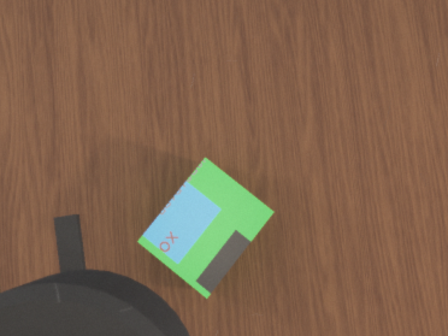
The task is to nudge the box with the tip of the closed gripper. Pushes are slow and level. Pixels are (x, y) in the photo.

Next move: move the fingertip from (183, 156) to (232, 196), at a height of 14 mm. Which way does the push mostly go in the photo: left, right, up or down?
right

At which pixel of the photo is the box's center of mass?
(205, 226)

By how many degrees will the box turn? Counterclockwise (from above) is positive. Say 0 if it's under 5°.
-36
